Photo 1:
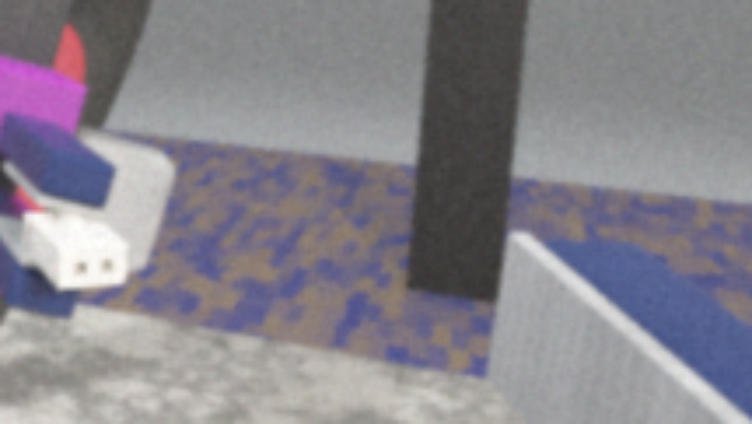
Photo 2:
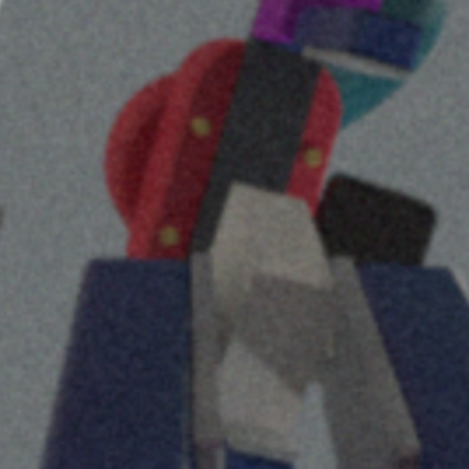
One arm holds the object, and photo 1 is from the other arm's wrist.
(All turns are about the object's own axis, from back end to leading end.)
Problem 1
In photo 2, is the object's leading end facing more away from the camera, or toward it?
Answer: Away

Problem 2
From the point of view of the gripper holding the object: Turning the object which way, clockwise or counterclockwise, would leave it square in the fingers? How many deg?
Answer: Counterclockwise, 15.0°

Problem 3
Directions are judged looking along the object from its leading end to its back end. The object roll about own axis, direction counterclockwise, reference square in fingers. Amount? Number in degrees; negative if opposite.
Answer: 15.0
